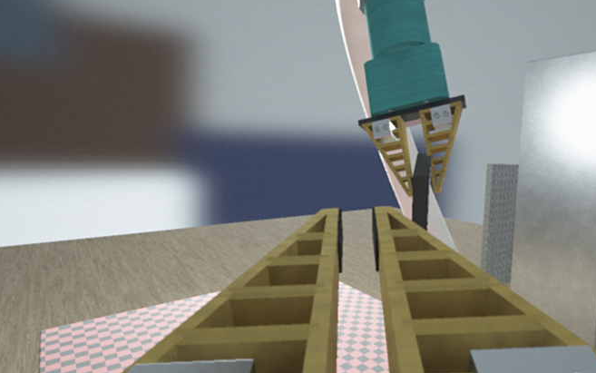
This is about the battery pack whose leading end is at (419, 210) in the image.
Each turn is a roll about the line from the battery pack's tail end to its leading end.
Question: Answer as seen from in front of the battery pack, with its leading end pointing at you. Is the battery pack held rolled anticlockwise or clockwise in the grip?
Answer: Clockwise

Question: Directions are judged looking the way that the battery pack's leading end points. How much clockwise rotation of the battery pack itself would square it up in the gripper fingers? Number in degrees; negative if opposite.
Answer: 14.4

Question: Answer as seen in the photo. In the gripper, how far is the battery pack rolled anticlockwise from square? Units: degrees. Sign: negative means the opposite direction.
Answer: -14.4

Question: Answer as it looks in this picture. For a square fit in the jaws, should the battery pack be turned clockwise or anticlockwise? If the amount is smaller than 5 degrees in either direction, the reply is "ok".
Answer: Anticlockwise
